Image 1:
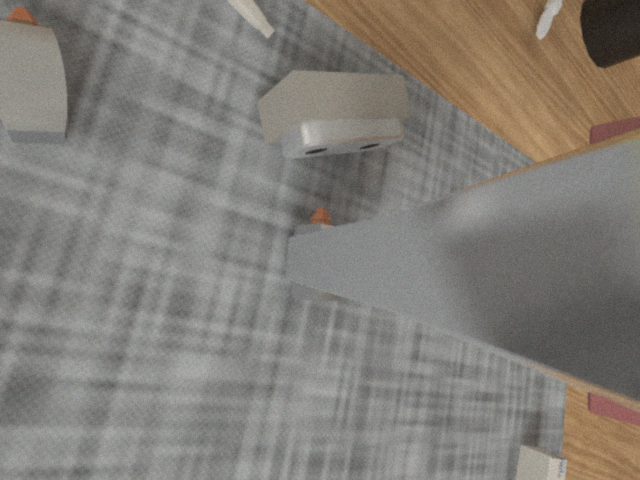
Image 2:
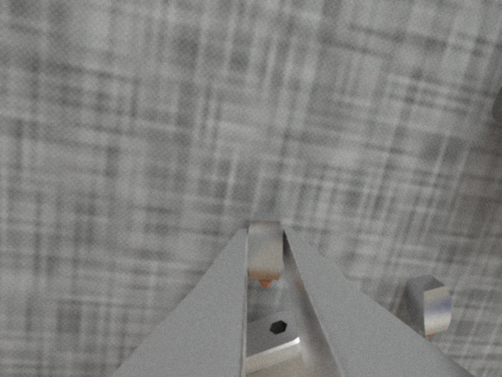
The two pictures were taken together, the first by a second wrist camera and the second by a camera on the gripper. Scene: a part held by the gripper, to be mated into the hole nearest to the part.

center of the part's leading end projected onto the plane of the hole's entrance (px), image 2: [276, 321]
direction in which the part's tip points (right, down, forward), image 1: [0.06, -1.00, 0.07]
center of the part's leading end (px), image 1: [321, 208]
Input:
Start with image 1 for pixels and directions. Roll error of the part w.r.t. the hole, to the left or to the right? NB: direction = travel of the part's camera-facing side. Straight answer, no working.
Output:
right
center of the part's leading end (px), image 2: [265, 285]
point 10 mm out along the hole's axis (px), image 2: [273, 311]
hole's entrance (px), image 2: [278, 327]
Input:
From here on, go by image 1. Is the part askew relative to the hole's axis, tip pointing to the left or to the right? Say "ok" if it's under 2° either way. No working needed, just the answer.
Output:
right
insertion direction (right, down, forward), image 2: [0.28, 0.92, 0.27]
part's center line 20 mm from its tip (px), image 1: [318, 258]
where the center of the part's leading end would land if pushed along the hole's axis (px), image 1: [310, 153]
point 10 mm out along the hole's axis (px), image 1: [321, 176]
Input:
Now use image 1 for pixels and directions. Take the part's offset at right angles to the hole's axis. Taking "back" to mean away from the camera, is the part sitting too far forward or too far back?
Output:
too far back
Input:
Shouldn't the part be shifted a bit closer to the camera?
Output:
Yes
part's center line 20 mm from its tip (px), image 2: [265, 248]
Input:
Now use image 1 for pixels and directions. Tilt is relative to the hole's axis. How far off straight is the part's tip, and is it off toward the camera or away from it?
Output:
8.4°, away from the camera
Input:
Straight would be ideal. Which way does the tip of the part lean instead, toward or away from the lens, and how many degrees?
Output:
Away from the lens, 8.4°
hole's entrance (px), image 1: [316, 151]
